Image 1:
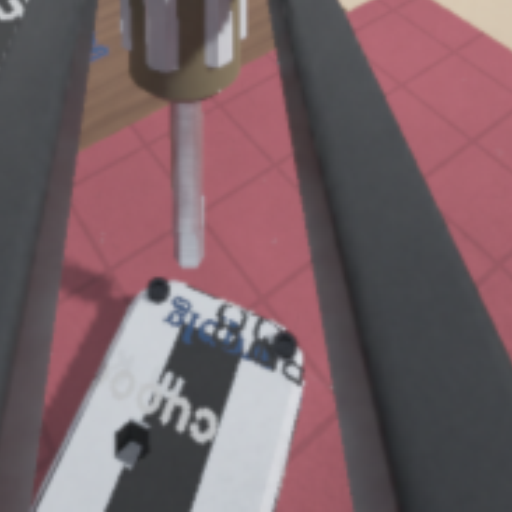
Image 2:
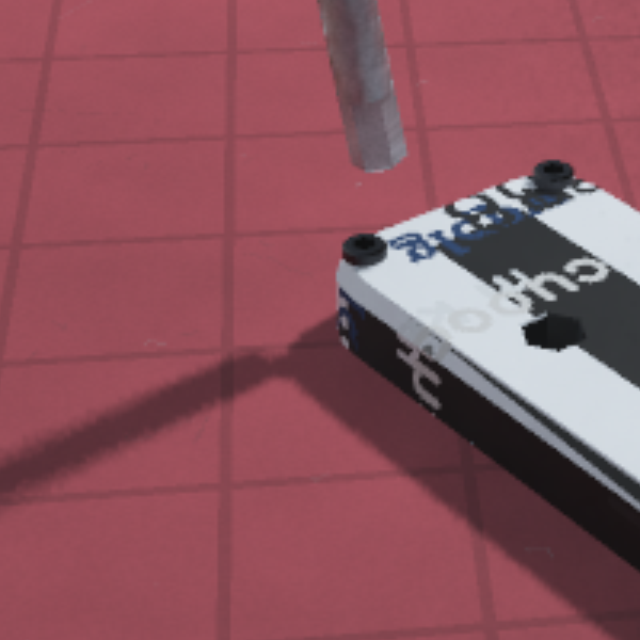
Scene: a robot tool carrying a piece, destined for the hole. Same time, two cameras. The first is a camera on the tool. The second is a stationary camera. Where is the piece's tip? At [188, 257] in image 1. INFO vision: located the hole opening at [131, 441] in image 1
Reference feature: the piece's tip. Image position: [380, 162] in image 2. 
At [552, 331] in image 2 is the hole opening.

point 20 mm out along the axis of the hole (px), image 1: [126, 383]
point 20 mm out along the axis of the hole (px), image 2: [556, 190]
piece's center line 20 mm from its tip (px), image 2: [351, 21]
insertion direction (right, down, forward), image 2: [-0.05, 0.91, 0.41]
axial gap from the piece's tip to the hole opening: 9.6 mm
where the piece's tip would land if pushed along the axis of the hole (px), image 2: [380, 225]
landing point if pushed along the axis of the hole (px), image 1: [189, 283]

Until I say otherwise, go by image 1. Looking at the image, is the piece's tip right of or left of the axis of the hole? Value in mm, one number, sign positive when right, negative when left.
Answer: 14.1

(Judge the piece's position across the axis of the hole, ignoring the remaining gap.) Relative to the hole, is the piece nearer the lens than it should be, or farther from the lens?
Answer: Farther

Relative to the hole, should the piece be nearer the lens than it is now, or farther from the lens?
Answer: Nearer

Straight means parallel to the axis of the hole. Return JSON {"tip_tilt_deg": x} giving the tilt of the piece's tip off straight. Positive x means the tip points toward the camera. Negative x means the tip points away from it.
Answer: {"tip_tilt_deg": 11.2}

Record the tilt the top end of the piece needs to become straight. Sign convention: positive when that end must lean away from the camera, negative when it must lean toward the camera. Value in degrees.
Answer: -11.2°
